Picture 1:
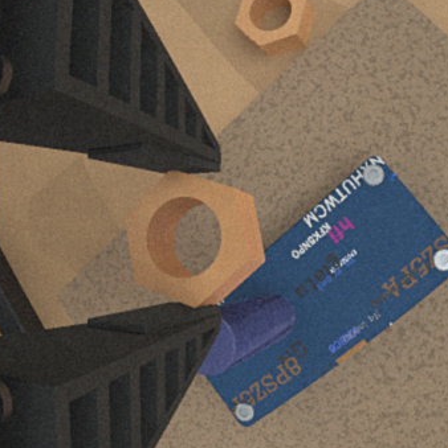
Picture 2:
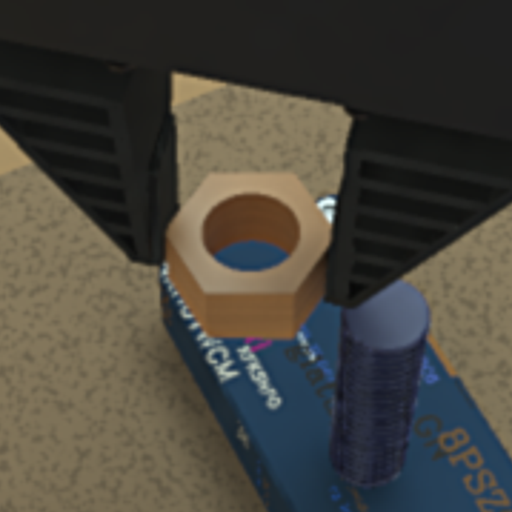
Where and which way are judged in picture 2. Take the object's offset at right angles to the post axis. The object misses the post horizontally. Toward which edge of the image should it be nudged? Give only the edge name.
right
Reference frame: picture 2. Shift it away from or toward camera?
Toward
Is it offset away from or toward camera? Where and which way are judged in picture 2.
Away
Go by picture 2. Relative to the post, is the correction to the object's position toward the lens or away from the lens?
Toward the lens
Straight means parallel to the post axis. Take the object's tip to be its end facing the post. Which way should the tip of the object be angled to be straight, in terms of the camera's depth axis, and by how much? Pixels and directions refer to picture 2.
Away from the camera, 4°
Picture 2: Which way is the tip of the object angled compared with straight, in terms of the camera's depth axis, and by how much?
Toward the camera, 4°
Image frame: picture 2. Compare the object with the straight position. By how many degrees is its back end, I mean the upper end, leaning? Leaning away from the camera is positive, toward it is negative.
+4°
